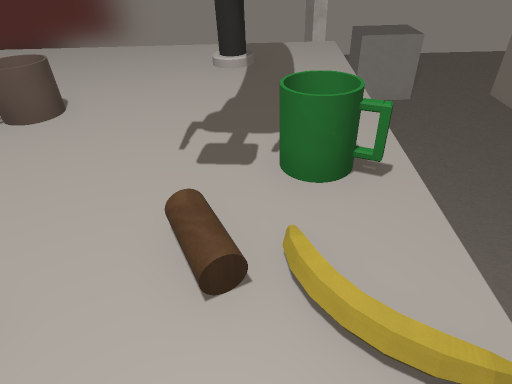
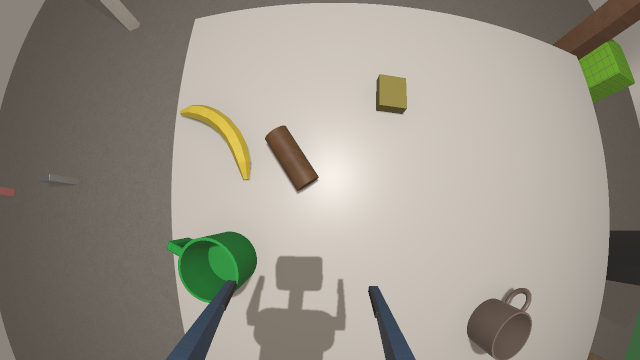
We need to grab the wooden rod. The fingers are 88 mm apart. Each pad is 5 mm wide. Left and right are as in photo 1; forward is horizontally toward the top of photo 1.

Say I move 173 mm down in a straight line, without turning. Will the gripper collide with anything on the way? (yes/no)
no
